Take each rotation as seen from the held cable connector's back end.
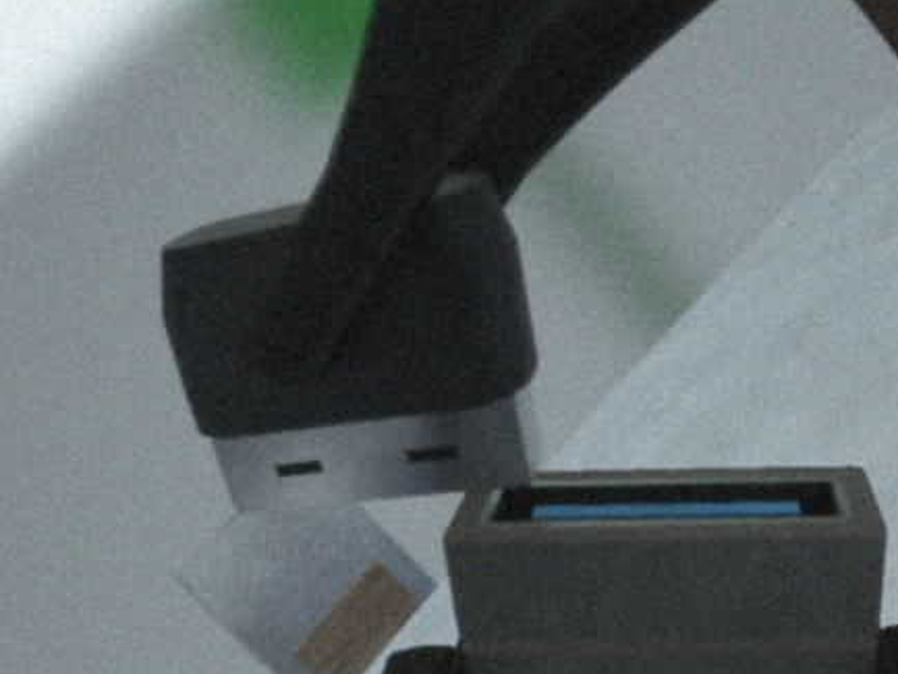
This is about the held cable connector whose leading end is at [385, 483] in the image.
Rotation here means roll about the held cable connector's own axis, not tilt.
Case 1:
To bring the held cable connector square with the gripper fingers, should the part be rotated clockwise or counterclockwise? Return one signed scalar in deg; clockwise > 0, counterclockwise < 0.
11
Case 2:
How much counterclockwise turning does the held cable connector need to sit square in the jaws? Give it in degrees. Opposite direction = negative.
-11
